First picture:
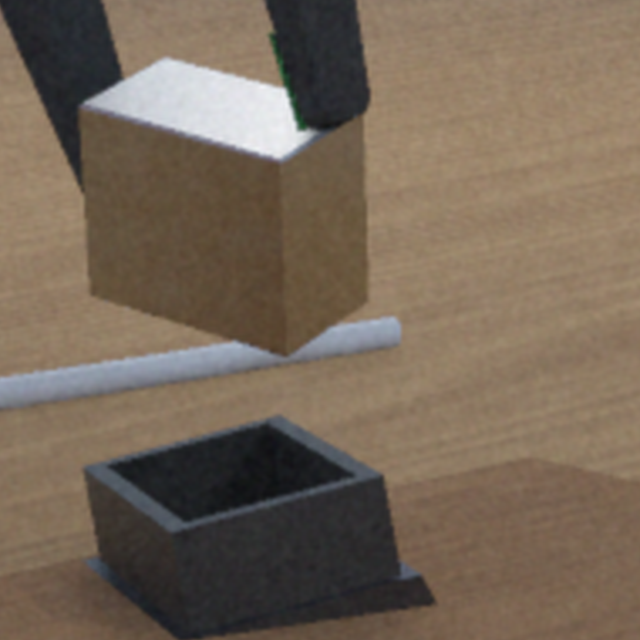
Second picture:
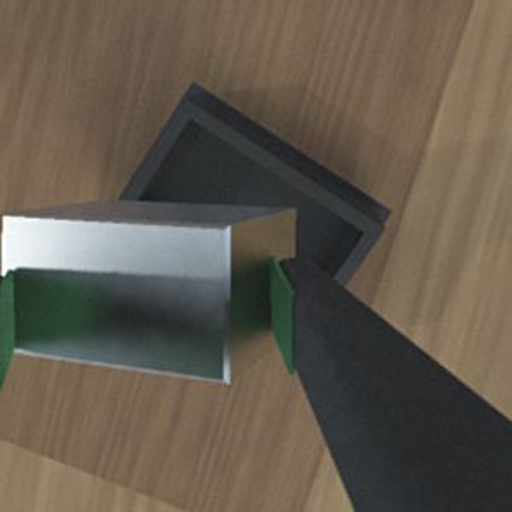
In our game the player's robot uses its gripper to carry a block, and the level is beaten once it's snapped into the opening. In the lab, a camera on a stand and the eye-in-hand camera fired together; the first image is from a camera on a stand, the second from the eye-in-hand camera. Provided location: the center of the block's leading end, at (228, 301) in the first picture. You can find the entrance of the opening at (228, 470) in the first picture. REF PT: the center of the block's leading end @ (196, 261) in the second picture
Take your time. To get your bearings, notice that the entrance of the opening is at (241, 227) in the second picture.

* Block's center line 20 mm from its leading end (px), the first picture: (223, 181)
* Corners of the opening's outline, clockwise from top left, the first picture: (105, 465), (267, 422), (358, 476), (185, 522)
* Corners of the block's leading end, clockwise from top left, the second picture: (109, 202), (293, 211), (292, 328), (107, 307)
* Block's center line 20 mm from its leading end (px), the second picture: (145, 279)
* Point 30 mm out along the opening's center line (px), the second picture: (227, 265)
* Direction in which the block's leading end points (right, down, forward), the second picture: [0.40, 0.05, 0.91]
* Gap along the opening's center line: 26 mm
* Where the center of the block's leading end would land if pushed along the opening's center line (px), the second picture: (213, 229)
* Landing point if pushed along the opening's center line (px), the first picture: (260, 470)

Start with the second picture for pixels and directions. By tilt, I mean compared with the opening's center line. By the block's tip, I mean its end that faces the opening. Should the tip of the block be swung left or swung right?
It should be swung left.

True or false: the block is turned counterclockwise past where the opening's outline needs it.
True

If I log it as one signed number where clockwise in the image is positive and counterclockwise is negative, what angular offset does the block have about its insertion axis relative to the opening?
-34°

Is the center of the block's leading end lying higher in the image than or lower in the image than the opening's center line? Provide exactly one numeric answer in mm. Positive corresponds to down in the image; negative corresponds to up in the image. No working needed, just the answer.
1

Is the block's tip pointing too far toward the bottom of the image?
Yes

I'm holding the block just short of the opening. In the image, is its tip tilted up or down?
Down

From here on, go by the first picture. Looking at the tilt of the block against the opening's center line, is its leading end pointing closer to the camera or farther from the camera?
Farther

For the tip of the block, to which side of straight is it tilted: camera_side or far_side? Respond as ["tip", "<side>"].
["tip", "far_side"]

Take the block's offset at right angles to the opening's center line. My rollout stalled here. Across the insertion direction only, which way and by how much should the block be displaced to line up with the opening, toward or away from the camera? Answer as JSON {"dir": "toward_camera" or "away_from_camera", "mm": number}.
{"dir": "away_from_camera", "mm": 4}

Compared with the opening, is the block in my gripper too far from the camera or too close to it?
It's too close to the camera.
